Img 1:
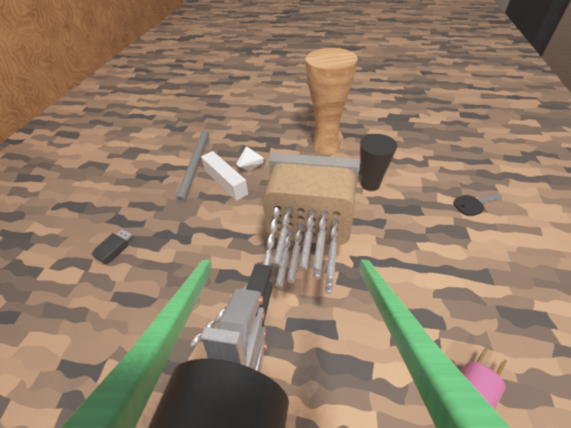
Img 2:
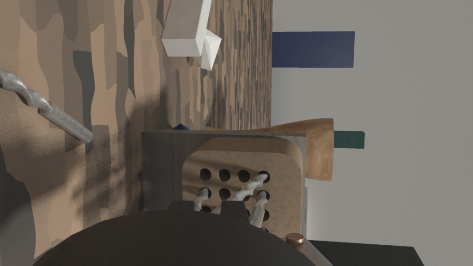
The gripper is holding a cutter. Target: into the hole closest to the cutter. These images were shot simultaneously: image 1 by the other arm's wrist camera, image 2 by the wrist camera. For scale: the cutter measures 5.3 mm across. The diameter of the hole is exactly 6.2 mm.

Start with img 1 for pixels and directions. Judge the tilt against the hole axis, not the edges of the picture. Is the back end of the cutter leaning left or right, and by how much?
Right, 3°
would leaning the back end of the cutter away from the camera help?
no
